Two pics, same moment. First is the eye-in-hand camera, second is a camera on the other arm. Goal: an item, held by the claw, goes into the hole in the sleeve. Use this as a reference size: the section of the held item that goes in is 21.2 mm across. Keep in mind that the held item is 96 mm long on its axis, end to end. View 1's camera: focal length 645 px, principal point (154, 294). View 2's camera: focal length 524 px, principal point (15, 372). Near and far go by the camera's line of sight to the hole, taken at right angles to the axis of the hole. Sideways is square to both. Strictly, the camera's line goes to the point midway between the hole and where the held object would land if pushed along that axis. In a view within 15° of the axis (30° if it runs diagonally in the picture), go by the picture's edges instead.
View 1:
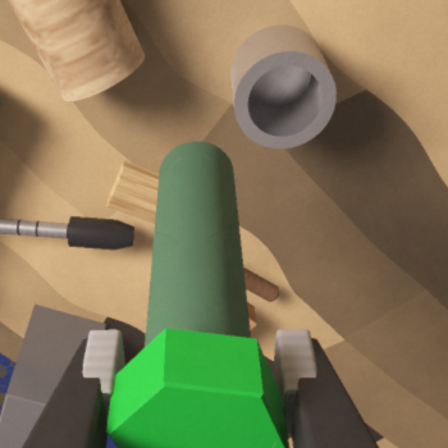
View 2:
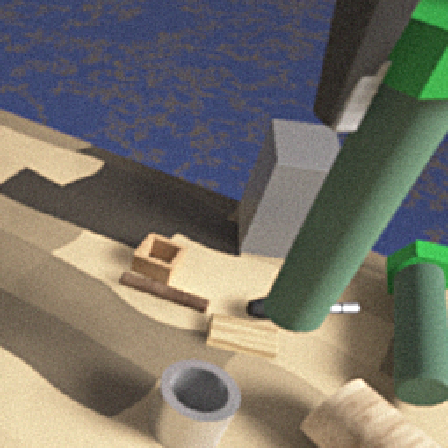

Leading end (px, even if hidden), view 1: (196, 173)
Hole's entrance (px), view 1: (284, 102)
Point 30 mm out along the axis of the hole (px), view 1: (295, 144)
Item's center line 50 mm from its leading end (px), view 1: (197, 279)
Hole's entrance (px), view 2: (200, 389)
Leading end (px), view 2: (290, 314)
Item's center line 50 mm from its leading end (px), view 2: (360, 193)
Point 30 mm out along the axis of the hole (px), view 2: (223, 338)
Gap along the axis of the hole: 0.032 m
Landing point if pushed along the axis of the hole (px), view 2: (258, 370)
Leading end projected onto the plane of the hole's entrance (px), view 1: (196, 125)
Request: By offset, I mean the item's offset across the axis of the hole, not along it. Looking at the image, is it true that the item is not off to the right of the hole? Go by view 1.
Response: Yes
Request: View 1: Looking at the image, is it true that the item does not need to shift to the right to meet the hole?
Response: No
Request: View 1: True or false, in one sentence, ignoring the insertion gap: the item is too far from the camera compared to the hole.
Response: True, it is too far from the camera.
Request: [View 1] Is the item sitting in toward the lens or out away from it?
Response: out
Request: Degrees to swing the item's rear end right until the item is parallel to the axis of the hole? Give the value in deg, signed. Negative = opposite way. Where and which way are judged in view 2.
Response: 0
